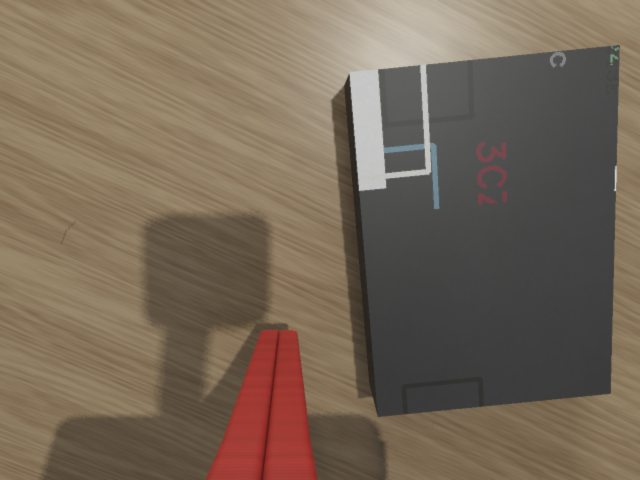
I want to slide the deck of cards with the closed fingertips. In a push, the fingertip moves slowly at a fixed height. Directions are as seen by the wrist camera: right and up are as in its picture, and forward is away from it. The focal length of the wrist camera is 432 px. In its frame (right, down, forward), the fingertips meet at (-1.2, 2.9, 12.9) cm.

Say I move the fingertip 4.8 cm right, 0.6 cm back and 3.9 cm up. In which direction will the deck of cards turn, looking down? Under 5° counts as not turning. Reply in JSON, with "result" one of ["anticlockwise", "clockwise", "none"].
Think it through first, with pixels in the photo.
The push goes from (279, 337) to (448, 203).
In the photo, it goes mostly right.
The center of mass is at (476, 238). Projected to the push's height, it's at (484, 242).
The push's line passes above the center of mass.
Pushing right, above the center of mass, turns it clockwise.
Answer: {"result": "clockwise"}
